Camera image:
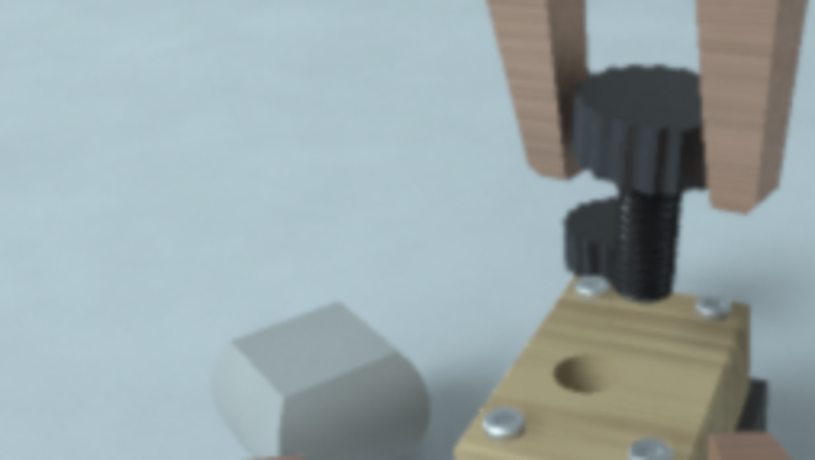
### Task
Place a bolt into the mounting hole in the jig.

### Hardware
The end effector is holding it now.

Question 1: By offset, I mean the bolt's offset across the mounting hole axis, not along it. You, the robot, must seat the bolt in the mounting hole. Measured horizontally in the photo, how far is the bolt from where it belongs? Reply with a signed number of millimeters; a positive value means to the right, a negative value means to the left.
+8.8 mm
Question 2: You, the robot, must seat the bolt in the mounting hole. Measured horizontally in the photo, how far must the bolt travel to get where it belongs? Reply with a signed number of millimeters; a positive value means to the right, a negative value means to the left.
-8.8 mm
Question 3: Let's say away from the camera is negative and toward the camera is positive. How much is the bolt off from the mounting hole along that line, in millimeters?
-1.5 mm
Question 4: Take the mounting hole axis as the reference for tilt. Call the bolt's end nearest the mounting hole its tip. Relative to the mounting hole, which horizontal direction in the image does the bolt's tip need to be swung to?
Right
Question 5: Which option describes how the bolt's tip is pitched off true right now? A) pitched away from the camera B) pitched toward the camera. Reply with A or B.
A
